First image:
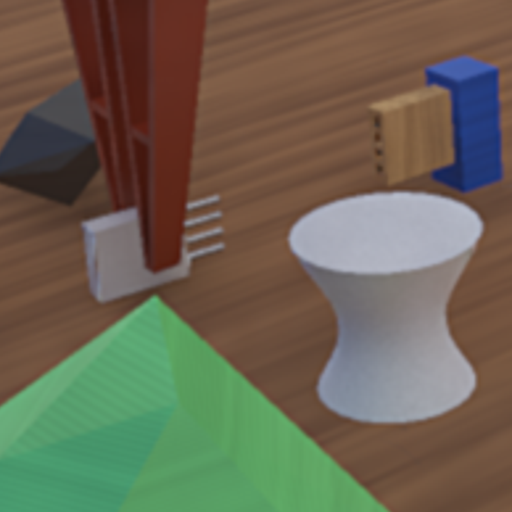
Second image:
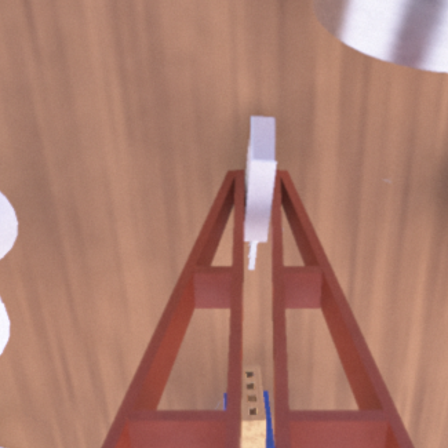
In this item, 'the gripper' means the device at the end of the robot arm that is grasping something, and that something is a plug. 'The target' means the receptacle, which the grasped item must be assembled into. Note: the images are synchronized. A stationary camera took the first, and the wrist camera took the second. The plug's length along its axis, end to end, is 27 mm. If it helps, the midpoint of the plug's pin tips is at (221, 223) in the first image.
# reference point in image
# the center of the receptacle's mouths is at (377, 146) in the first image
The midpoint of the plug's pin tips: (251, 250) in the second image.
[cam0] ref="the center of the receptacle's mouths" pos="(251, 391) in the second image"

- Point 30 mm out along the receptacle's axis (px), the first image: (252, 187)
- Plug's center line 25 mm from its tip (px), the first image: (103, 259)
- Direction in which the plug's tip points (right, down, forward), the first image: [0.86, -0.28, 0.43]
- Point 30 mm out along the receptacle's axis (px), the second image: (253, 295)
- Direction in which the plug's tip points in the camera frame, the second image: [-0.08, 0.80, 0.60]
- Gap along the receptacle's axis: 37.9 mm
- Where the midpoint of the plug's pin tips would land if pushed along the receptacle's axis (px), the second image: (249, 374)
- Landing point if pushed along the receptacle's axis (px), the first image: (379, 169)
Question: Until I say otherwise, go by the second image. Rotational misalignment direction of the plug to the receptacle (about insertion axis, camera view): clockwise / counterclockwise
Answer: clockwise
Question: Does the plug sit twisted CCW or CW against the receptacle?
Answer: It sits twisted 5° CW.
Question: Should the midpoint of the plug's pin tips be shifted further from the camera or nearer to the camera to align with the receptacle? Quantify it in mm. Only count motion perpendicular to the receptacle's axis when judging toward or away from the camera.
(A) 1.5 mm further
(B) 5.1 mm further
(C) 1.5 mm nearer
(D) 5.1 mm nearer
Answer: D
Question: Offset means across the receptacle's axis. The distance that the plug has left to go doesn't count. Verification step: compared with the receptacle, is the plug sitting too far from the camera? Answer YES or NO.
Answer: YES
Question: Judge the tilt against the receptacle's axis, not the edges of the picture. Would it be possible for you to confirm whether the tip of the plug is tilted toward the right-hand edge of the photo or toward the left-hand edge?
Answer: It is tilted toward the left-hand edge.
